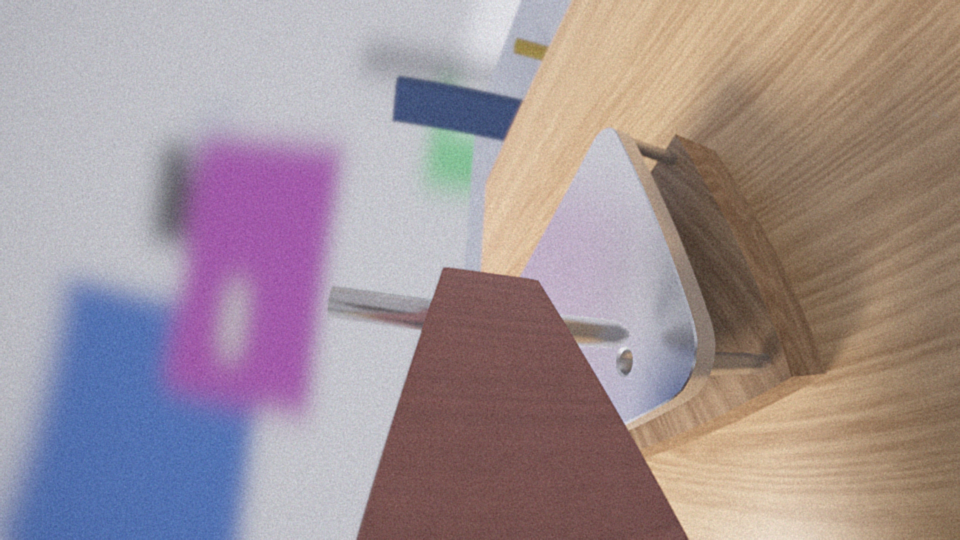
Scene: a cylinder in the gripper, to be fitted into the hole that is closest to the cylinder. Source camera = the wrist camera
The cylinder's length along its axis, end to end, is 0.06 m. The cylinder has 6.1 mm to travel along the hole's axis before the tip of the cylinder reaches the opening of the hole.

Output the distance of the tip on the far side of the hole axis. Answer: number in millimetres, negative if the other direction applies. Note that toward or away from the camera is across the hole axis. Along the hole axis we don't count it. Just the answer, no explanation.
-8.5
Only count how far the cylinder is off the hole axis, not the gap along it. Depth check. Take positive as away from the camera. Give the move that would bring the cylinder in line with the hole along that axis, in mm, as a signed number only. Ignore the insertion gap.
+8.5
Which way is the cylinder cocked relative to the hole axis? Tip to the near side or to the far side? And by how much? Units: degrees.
0°
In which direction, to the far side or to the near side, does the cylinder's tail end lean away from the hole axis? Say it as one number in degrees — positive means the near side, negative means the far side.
0
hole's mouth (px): (624, 361)
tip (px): (625, 335)
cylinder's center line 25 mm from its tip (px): (517, 325)
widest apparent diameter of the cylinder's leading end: 15 px
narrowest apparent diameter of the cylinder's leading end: 8 px
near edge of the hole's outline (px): (631, 362)
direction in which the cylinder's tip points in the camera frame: [0.97, 0.14, 0.20]
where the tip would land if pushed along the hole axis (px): (647, 336)
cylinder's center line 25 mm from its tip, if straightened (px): (517, 325)
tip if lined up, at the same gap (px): (603, 360)
